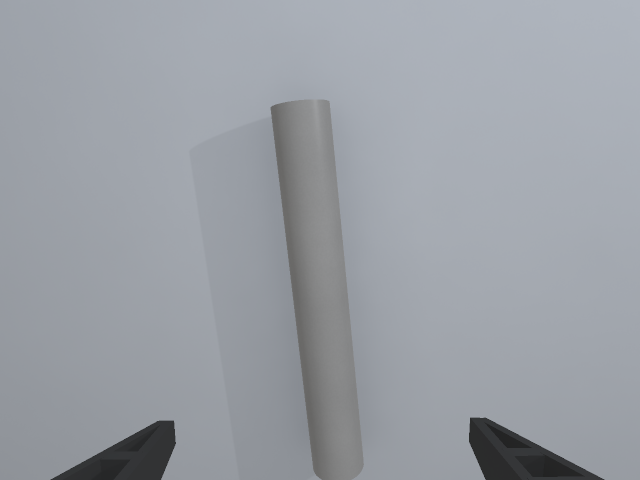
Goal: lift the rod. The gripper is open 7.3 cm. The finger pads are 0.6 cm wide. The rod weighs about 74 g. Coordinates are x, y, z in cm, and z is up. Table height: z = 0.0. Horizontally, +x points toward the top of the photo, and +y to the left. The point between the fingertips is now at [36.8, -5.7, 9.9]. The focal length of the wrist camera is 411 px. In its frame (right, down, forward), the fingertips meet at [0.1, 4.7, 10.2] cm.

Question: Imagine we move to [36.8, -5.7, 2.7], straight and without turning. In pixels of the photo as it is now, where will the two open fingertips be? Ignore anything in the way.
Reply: [234, 324] and [407, 322]

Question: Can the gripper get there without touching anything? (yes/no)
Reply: yes
